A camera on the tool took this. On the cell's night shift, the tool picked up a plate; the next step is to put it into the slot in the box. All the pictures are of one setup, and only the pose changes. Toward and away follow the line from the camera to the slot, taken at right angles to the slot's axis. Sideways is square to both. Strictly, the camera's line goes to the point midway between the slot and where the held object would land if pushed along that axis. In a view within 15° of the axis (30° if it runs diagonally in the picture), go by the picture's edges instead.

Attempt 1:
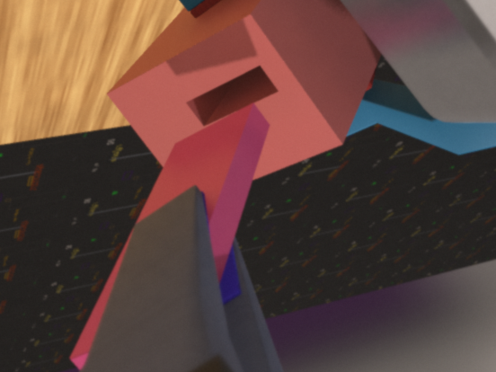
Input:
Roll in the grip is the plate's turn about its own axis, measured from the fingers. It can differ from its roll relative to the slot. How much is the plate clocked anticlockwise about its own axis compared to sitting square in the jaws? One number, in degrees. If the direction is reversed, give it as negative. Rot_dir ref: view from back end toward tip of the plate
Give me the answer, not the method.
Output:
0

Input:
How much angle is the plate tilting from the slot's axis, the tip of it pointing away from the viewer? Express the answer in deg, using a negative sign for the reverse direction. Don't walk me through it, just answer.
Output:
7
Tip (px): (221, 133)
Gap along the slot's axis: 10.6 mm

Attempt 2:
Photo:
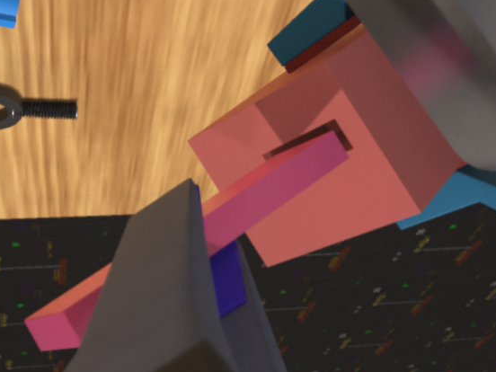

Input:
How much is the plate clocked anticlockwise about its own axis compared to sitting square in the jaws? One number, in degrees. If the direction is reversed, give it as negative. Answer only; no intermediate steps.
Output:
10

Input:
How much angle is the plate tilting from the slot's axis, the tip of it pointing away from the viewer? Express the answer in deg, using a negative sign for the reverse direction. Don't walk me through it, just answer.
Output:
-13
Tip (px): (310, 156)
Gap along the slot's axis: 6.1 mm

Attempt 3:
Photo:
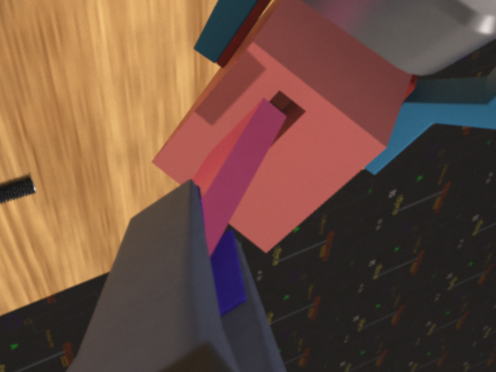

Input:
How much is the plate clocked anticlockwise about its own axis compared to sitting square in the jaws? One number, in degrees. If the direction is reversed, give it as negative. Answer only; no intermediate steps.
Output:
18

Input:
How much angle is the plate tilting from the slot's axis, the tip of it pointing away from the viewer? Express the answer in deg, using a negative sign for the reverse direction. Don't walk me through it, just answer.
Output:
0
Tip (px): (246, 135)
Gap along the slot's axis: 6.6 mm

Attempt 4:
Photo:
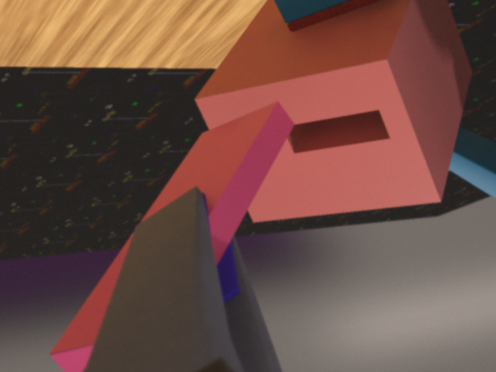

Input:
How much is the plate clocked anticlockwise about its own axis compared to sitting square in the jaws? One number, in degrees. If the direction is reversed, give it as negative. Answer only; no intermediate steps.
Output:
0

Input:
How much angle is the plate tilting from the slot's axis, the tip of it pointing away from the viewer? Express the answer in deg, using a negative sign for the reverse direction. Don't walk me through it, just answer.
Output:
-2
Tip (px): (247, 128)
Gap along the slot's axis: 8.9 mm

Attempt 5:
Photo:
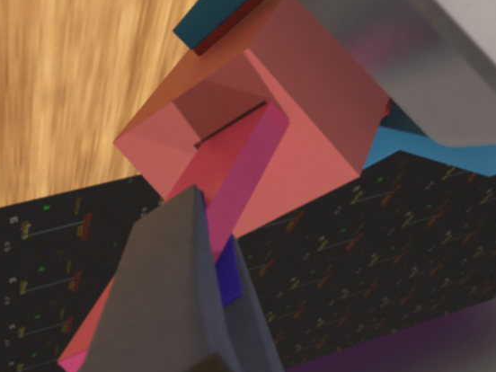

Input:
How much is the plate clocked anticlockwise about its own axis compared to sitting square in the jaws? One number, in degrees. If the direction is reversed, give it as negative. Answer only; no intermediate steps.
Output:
7

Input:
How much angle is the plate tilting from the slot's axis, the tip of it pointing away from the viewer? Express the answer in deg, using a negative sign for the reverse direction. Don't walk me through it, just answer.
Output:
0
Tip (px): (245, 132)
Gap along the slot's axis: 0.2 mm

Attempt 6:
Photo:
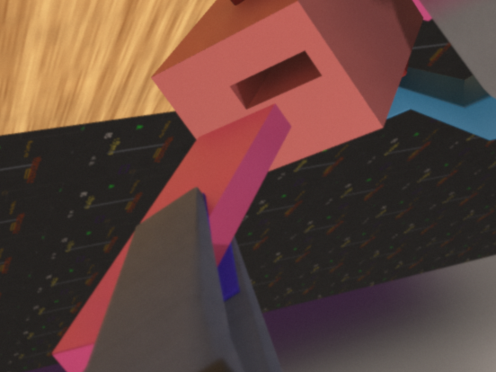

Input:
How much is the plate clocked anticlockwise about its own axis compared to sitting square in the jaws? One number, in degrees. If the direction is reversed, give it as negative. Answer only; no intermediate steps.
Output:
0

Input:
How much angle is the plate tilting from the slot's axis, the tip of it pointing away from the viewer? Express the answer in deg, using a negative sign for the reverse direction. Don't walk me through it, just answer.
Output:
0
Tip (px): (244, 131)
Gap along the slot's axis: 21.1 mm

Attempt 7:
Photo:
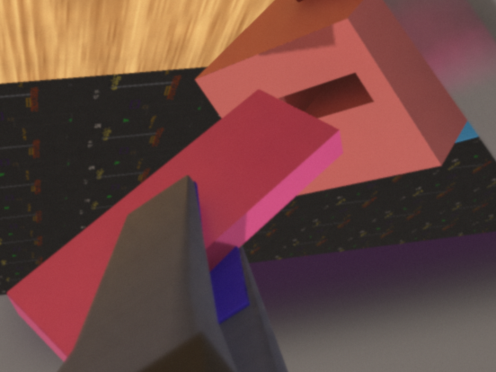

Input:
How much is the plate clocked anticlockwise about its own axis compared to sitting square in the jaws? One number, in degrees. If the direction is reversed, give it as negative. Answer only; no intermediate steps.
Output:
-30

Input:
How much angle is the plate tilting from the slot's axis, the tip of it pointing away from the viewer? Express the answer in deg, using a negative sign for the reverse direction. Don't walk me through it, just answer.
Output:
-14
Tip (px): (300, 119)
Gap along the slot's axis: 9.9 mm

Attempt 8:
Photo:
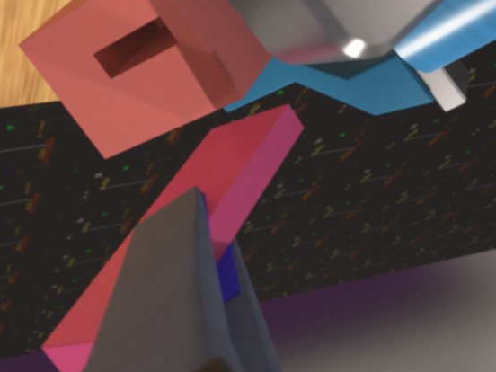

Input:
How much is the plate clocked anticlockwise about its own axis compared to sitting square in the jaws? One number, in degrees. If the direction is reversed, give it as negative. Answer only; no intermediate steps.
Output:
-2

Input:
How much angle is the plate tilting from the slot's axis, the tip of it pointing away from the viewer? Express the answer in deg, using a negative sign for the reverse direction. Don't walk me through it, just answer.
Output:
-3
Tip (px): (256, 128)
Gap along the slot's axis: 4.6 mm
